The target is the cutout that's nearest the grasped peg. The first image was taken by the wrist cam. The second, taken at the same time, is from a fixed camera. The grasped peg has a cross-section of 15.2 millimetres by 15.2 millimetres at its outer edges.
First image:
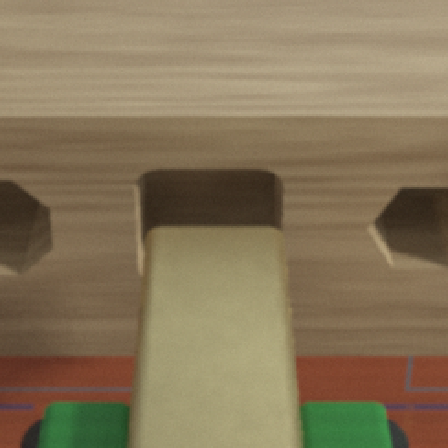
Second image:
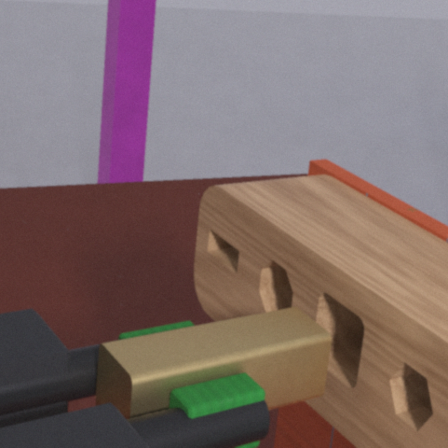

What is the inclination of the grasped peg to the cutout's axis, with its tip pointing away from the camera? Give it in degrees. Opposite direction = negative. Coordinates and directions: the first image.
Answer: 0.2

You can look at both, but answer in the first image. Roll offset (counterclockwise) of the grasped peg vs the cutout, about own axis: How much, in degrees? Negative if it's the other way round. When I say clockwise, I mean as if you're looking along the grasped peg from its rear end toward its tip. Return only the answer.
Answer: 0.0

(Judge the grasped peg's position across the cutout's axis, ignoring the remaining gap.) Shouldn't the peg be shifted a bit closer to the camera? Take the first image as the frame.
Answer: Yes

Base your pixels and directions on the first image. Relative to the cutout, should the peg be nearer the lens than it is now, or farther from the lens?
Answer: Nearer

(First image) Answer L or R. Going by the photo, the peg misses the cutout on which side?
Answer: R

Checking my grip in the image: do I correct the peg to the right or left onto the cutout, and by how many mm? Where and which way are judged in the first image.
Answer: Left, 0.7 mm
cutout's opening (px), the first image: (209, 228)
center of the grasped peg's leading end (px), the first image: (214, 281)
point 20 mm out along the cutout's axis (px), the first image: (208, 354)
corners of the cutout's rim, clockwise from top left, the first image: (134, 169), (284, 169), (279, 284), (139, 284)
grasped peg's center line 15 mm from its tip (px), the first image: (214, 384)
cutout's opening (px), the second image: (337, 339)
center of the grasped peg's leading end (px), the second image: (307, 351)
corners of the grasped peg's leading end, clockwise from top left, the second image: (292, 304), (332, 334), (323, 399), (284, 365)
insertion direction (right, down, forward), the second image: [0.80, -0.08, 0.60]
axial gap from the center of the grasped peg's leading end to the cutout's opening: 8.3 mm
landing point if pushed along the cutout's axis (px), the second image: (338, 343)
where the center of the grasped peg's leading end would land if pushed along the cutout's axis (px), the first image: (214, 233)
